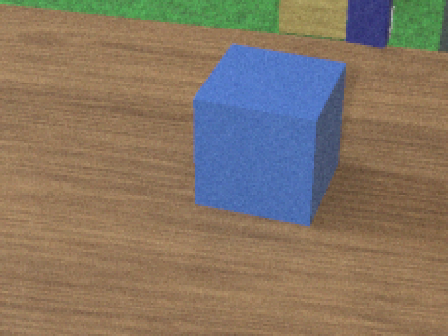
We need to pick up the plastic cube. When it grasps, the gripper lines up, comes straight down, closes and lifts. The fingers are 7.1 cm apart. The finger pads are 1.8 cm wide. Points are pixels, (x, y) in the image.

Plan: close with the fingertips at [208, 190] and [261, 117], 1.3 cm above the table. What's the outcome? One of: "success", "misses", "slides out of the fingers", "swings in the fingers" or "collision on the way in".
success
